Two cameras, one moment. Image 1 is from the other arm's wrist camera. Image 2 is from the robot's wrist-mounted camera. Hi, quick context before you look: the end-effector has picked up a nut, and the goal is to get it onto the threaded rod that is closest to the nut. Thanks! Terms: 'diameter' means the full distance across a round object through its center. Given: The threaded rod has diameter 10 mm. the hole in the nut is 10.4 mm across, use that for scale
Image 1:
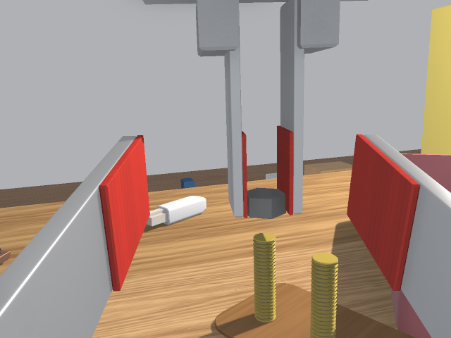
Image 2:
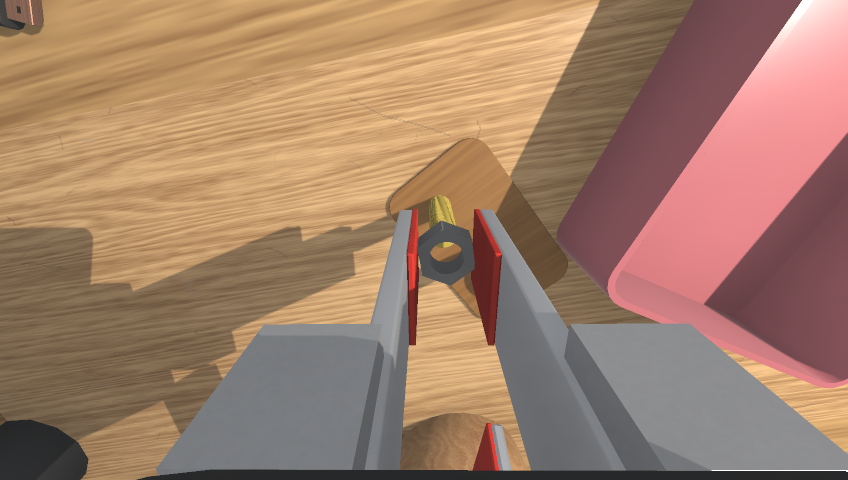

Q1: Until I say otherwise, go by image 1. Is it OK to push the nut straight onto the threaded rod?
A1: Yes. It's lined up and straight, so slide it straight on.
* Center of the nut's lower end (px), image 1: (264, 212)
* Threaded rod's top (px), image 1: (264, 236)
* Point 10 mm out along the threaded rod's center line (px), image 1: (264, 214)
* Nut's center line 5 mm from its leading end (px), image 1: (264, 201)
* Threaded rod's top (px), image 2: (443, 235)
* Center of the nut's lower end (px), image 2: (445, 247)
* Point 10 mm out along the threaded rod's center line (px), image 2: (445, 246)
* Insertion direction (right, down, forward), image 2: [0.01, -0.36, 0.93]
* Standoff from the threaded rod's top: 11.0 mm
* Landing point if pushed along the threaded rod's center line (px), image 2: (443, 235)
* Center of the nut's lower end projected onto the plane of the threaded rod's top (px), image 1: (264, 236)
